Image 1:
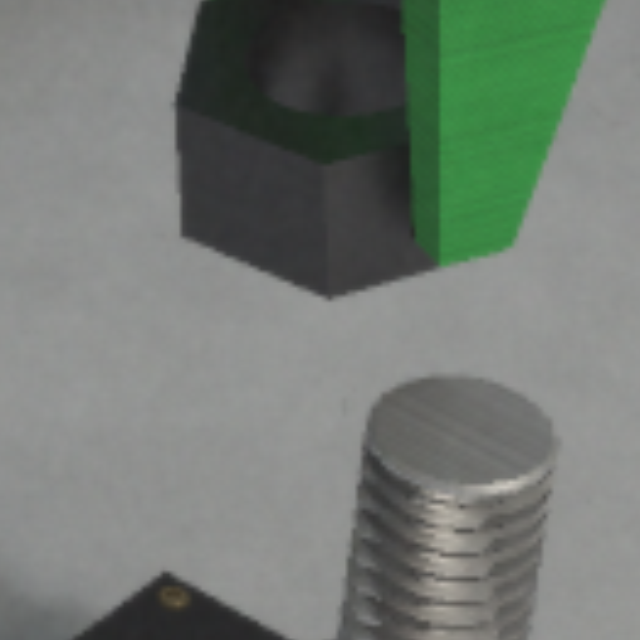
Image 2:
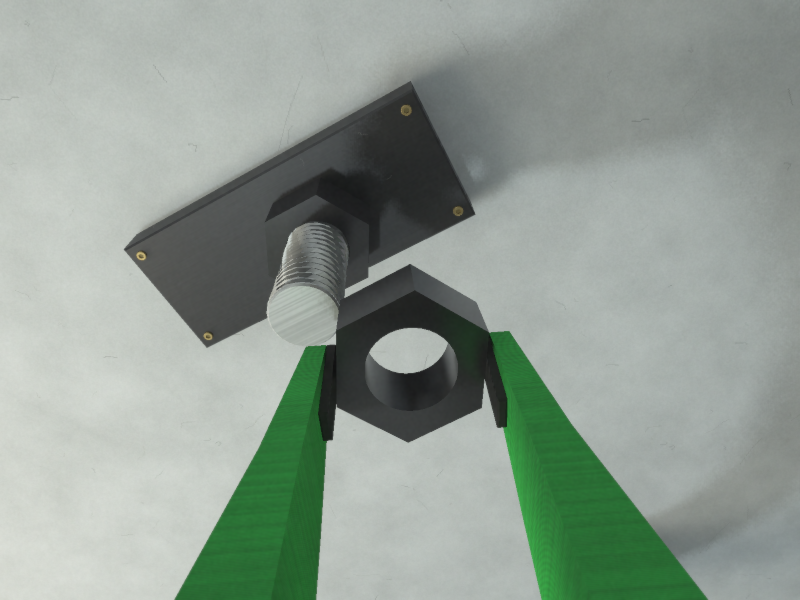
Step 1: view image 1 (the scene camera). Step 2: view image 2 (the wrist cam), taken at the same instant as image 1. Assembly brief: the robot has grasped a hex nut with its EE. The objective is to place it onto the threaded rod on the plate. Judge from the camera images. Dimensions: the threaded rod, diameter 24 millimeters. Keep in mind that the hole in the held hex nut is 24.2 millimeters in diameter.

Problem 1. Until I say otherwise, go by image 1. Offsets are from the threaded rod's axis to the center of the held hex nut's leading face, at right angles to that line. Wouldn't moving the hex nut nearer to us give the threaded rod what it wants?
Yes
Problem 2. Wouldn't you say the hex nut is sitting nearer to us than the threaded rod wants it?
No
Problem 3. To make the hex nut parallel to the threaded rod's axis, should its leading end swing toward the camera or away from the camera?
toward
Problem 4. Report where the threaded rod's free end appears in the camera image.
(463, 429)
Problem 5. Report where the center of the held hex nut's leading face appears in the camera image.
(348, 192)
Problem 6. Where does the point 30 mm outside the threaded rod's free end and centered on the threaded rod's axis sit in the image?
(492, 225)
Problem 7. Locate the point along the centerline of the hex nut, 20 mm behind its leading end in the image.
(344, 60)
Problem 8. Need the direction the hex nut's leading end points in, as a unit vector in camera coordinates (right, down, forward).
[0.07, 0.80, 0.60]
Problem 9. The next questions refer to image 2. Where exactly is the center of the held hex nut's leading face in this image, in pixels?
(407, 336)
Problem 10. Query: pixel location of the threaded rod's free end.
(304, 316)
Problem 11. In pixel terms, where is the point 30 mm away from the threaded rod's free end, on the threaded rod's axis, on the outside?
(292, 375)
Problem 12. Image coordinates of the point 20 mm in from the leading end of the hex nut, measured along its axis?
(411, 369)
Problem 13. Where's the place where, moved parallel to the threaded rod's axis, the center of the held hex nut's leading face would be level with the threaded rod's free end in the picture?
(405, 310)
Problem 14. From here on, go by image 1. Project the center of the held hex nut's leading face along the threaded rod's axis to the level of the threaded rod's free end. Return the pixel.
(336, 288)
